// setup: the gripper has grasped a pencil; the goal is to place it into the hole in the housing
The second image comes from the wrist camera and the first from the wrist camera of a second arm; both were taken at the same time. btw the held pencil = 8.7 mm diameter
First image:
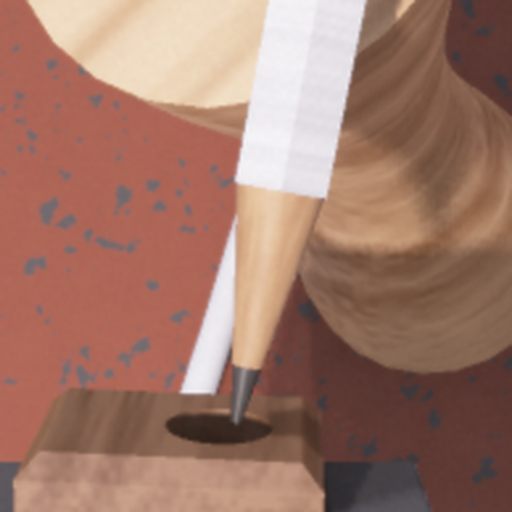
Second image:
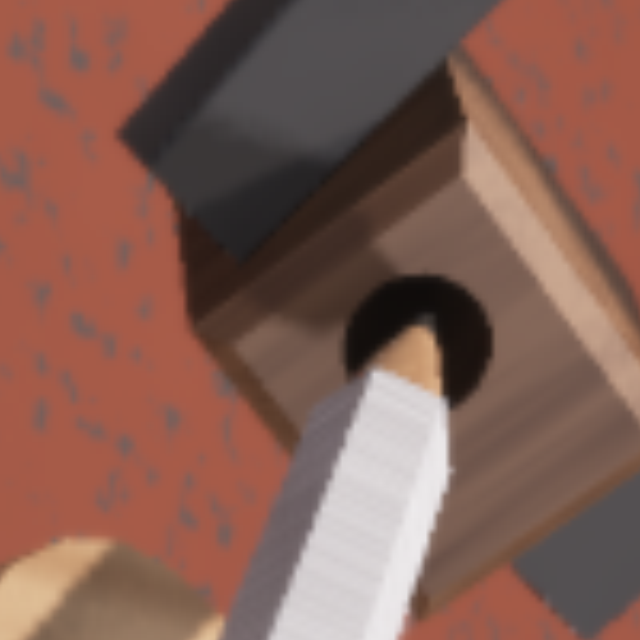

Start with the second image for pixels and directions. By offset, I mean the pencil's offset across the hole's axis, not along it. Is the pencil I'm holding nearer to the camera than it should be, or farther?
It's nearer than it should be.
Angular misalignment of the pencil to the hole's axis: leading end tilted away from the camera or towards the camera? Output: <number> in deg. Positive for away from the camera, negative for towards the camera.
5
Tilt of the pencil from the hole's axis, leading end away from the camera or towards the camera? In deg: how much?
away, 5°
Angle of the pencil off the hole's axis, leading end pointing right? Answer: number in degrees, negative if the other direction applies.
12
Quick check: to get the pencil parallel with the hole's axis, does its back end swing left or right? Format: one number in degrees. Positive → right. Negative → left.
12
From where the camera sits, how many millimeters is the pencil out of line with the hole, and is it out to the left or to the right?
0.9 mm, to the right
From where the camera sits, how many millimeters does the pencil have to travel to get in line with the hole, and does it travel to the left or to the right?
0.9 mm, to the left
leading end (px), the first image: x=236, y=422
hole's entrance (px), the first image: x=219, y=426
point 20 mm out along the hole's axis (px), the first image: x=226, y=198
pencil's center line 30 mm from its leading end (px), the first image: x=304, y=68
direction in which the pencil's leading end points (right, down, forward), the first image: [-0.18, 0.96, 0.23]
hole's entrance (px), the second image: x=417, y=347
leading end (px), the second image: x=425, y=319
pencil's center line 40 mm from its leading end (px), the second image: x=331, y=578
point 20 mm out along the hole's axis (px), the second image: x=450, y=474
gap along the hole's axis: 0.0010 m
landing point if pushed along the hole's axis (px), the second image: x=424, y=313
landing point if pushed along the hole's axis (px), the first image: x=235, y=432
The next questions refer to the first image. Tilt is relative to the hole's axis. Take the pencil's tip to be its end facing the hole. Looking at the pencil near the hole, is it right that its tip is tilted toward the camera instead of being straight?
Yes
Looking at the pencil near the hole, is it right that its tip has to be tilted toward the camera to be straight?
No
